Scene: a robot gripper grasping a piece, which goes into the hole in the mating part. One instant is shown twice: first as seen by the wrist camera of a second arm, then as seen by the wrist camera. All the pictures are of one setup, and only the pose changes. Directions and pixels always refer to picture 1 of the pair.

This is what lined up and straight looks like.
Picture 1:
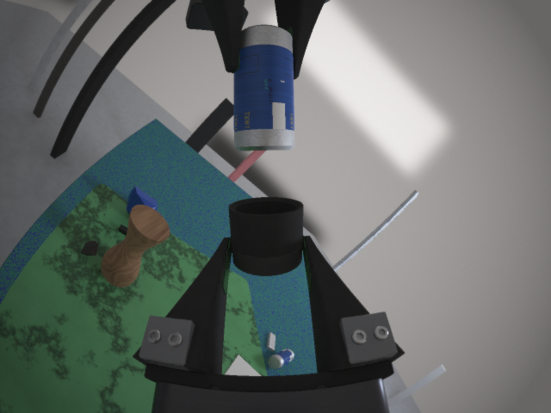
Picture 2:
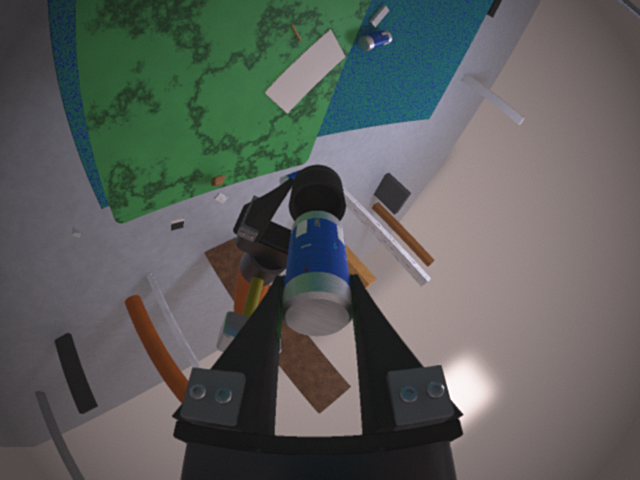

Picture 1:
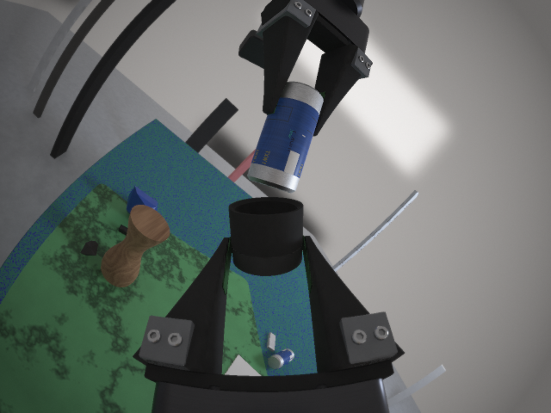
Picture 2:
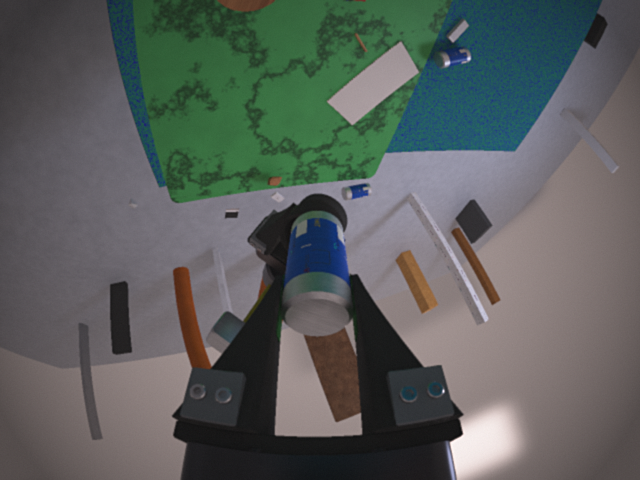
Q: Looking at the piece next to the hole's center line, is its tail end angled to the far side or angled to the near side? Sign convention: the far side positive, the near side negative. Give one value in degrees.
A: 10
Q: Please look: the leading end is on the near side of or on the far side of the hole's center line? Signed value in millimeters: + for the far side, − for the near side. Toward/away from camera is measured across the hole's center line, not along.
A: 17.8
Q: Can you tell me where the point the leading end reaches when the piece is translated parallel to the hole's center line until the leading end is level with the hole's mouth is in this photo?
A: (270, 197)
